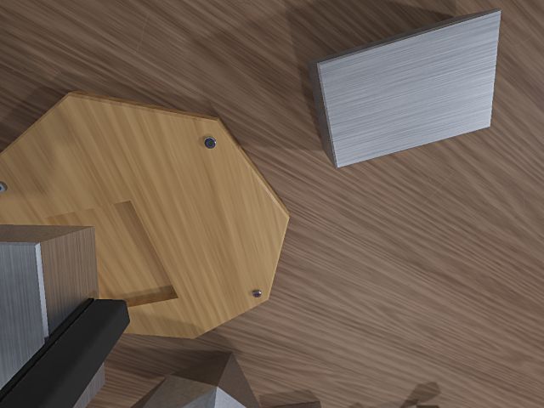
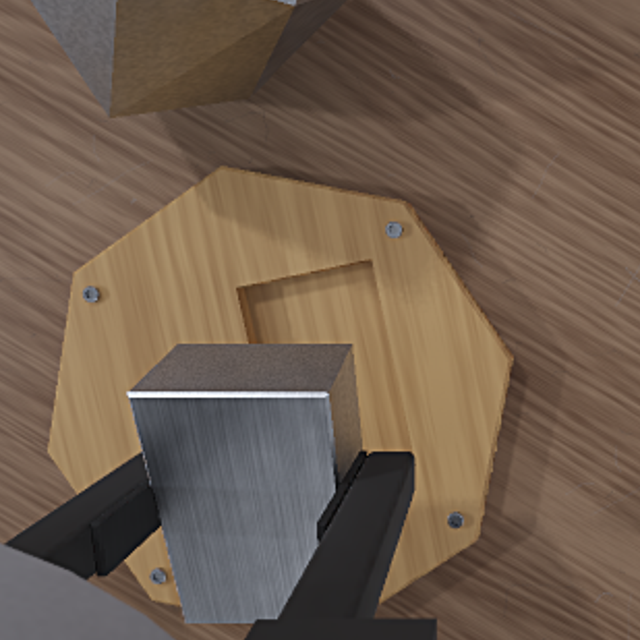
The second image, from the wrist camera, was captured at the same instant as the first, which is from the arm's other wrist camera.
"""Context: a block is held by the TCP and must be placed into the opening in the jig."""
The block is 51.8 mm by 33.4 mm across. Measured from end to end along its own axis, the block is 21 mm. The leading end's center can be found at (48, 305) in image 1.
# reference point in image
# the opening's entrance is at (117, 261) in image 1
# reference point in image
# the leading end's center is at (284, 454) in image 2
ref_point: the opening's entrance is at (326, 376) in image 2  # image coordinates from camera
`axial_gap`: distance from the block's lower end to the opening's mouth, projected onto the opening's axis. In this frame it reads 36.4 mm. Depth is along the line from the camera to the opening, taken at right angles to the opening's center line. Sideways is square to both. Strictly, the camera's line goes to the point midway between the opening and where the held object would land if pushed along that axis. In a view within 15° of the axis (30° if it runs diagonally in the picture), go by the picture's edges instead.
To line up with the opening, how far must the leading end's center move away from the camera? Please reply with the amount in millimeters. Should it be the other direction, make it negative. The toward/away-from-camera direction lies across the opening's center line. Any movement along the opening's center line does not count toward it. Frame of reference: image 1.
+7.3
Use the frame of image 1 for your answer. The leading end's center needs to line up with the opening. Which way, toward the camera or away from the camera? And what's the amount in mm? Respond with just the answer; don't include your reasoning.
away, 7.3 mm
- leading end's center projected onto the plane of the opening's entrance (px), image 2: (337, 422)
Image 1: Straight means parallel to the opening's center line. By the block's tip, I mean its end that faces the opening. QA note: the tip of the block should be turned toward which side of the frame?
Left
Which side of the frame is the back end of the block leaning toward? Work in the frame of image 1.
Left
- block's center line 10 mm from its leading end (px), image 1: (19, 322)
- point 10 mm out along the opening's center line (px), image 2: (312, 381)
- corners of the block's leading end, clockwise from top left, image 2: (183, 345), (350, 345), (370, 549), (226, 550)
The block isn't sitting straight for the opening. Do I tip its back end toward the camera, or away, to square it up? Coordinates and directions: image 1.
Away
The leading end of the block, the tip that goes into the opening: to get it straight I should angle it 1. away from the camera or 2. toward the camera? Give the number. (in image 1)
2
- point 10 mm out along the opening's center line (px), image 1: (107, 277)
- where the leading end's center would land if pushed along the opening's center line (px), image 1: (103, 239)
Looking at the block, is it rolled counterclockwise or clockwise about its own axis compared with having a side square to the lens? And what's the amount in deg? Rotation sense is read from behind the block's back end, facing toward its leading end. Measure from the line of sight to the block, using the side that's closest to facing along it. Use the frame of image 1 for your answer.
clockwise, 31°
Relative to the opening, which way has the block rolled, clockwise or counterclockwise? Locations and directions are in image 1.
clockwise
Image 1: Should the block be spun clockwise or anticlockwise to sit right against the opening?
anticlockwise
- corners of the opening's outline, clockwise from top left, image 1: (43, 217), (130, 200), (178, 298), (107, 311)
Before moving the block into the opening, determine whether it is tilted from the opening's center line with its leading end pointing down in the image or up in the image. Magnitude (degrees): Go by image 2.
up, 20°
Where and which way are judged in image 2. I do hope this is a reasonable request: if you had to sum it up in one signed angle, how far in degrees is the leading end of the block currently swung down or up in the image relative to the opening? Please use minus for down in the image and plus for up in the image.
+20°
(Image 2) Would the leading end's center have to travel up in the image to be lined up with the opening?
yes
